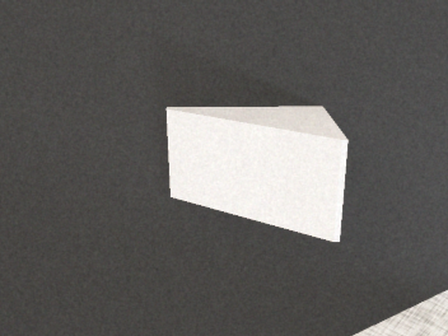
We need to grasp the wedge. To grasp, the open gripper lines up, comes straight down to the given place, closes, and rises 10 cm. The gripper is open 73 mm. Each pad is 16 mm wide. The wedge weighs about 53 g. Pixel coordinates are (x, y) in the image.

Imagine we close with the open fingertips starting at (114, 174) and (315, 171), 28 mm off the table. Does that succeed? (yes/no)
no
